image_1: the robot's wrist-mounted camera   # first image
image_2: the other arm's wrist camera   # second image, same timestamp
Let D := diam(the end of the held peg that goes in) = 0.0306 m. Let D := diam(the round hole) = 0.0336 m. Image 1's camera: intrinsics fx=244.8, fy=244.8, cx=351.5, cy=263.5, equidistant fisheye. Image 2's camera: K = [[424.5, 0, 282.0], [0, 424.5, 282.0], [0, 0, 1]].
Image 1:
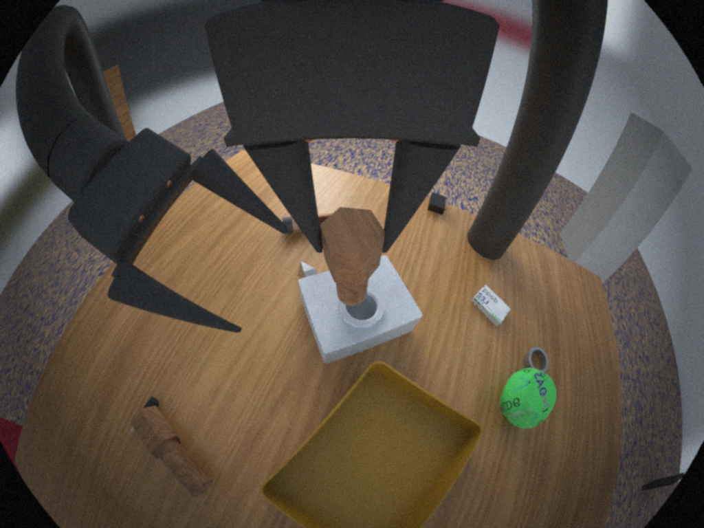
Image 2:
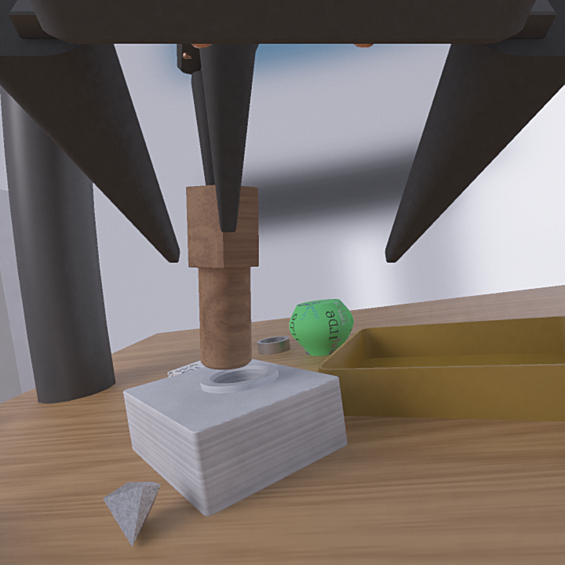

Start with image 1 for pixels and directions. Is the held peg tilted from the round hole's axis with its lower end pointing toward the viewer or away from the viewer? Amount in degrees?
Away, 7°

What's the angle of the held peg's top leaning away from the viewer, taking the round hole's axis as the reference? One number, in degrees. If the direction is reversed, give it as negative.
-7

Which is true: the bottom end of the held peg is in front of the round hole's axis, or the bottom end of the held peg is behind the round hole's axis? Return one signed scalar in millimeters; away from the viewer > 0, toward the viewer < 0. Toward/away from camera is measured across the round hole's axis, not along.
5.6

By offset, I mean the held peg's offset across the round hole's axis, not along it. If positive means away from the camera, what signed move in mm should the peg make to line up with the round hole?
-5.6 mm

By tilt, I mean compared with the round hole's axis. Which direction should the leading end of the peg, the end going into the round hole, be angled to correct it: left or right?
left

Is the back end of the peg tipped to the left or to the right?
left
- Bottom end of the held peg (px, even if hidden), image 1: (351, 293)
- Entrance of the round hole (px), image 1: (361, 305)
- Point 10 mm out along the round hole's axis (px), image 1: (362, 300)
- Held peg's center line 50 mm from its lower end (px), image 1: (351, 268)
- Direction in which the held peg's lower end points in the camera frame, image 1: [0.00, 0.53, 0.85]
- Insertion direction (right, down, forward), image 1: [-0.08, 0.62, 0.78]
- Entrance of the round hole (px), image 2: (239, 373)
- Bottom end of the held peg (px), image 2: (226, 362)
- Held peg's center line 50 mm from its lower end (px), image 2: (224, 280)
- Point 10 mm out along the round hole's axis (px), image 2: (236, 358)
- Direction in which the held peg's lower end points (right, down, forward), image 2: [0.01, 0.99, 0.11]
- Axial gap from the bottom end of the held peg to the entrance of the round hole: 10.9 mm
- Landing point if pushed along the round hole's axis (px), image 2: (229, 380)
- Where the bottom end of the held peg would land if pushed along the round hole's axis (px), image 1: (351, 298)

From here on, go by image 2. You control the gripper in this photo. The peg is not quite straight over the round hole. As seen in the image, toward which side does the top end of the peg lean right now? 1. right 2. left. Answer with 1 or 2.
1

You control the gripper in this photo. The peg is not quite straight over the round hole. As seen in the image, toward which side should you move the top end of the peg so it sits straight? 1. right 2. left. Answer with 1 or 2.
2
